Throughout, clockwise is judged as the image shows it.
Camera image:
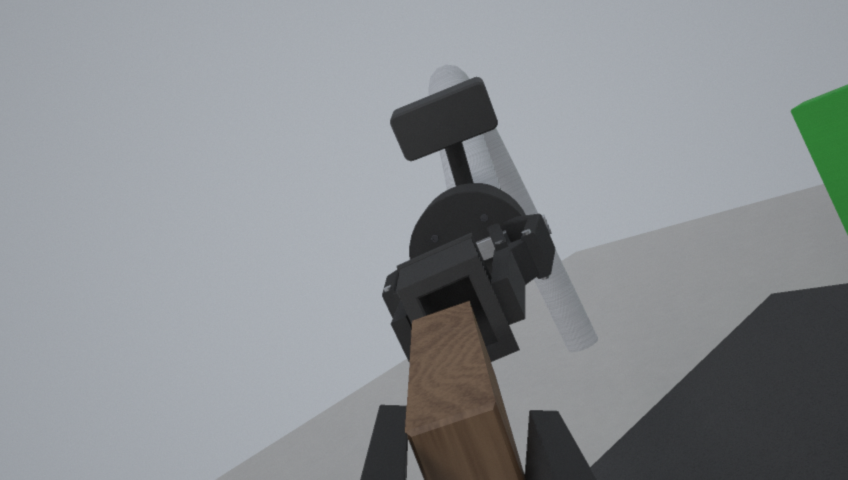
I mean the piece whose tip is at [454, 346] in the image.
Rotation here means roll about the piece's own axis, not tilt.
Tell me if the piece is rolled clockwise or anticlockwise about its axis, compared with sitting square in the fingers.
Anticlockwise
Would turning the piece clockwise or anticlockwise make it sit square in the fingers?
Clockwise
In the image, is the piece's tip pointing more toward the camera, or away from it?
Away
